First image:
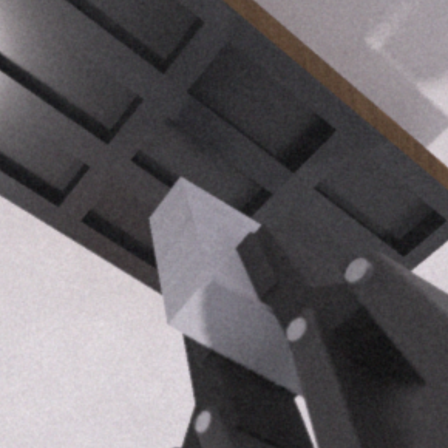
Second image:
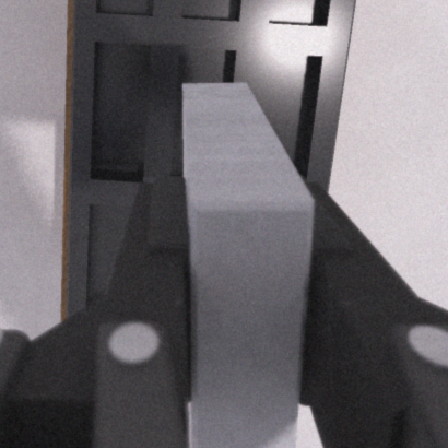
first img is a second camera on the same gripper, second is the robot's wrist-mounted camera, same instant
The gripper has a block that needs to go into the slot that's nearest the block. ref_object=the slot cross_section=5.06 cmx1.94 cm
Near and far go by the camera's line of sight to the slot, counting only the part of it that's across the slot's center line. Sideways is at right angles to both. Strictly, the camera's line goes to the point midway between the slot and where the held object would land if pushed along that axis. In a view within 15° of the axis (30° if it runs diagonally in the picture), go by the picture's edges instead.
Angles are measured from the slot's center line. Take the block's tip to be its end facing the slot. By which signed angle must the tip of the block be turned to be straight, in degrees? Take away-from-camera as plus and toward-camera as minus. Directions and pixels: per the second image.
+4°
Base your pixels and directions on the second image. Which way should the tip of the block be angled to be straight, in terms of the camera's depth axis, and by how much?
Away from the camera, 4°
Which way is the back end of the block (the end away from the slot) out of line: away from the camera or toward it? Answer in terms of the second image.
Away from the camera
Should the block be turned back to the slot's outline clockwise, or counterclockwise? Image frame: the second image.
clockwise
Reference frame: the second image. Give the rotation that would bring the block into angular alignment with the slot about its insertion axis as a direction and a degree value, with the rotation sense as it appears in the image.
clockwise 5 deg
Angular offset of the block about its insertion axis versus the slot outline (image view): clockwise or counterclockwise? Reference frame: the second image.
counterclockwise
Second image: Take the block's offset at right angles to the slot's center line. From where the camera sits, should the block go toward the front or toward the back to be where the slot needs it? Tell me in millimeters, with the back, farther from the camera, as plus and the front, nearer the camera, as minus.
-0.9 mm
